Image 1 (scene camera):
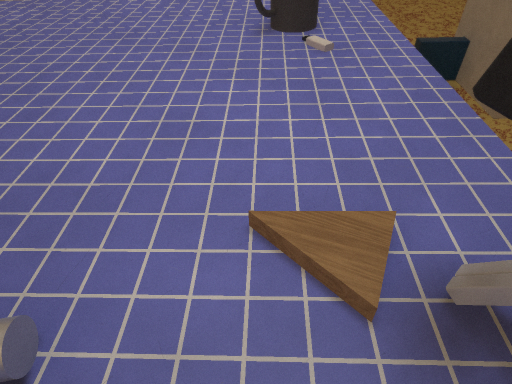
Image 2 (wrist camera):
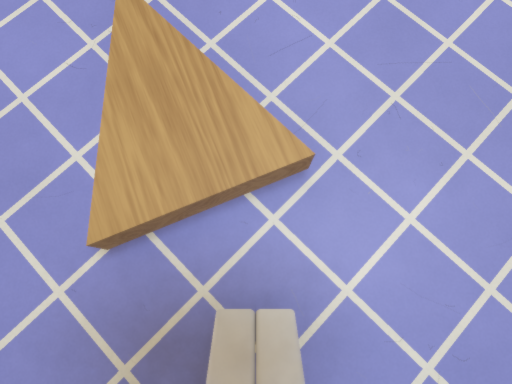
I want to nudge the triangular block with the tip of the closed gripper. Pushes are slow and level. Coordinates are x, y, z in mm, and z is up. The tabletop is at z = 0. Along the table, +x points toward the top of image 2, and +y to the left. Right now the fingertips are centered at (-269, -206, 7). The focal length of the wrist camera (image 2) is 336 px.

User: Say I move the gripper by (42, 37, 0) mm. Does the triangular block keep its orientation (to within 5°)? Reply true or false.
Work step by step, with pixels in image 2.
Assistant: The push goes from (255, 323) to (137, 178).
In image 2, it goes mostly up.
The center of mass is at (177, 125).
The push's line passes left of the center of mass.
Pushing up, left of the center of mass, turns it clockwise.
Answer: false
